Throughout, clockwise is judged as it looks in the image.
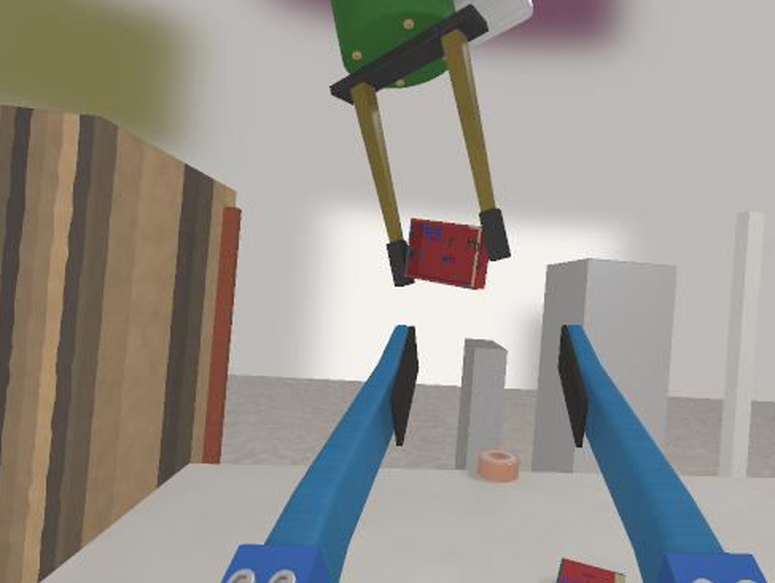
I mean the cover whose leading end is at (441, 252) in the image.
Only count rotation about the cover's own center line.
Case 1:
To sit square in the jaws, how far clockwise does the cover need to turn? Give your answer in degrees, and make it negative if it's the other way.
-22
